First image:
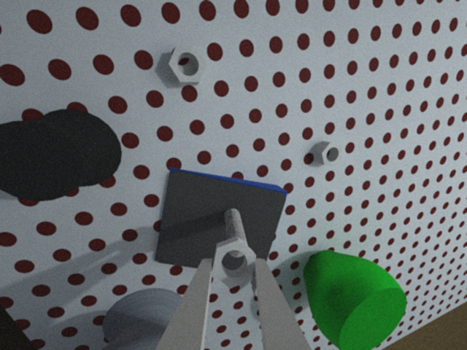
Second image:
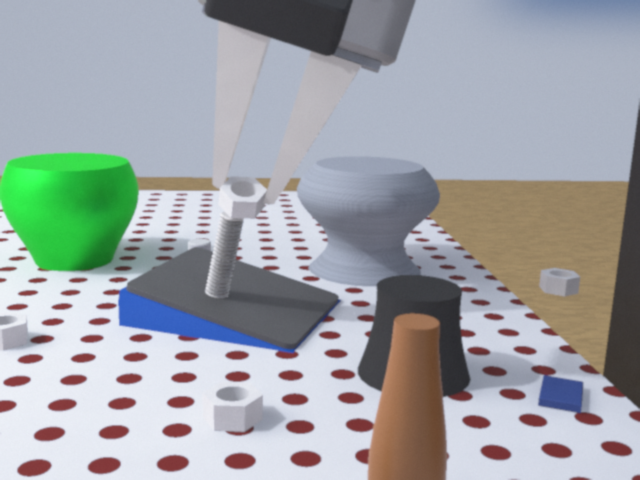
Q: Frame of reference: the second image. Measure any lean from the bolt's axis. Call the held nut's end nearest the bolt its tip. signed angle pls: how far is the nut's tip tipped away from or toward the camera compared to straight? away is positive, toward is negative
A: +21°

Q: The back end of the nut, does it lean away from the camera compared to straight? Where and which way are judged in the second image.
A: No

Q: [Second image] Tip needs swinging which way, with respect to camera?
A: Toward the camera.

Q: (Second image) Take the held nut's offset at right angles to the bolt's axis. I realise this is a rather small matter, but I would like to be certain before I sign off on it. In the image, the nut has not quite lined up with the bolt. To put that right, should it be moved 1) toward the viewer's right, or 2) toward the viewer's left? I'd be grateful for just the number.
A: 2

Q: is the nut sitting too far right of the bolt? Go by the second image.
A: yes

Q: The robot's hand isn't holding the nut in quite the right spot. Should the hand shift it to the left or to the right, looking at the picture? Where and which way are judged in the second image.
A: It should shift it to the left.

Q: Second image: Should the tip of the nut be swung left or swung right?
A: It should be swung left.

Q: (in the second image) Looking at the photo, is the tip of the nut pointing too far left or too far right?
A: It's pointing too far right.

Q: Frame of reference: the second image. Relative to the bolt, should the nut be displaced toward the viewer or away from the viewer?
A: Toward the viewer

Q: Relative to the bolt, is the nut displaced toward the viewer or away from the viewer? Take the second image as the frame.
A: Away from the viewer

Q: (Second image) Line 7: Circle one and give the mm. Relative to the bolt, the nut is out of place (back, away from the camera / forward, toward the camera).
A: Back, away from the camera, 1.8 mm
